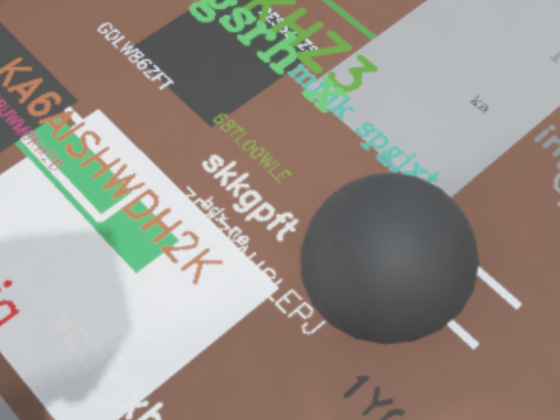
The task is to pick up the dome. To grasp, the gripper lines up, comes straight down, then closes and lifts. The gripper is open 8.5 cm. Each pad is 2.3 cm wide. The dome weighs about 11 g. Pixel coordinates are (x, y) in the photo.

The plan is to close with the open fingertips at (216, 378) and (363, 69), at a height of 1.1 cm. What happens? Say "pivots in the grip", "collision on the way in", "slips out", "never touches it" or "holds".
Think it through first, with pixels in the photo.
Way in: clear.
The fingers overlap it by 0.7 cm from their tips.
They meet a corner or a slope.
That's too steep for friction to hold.
Answer: slips out
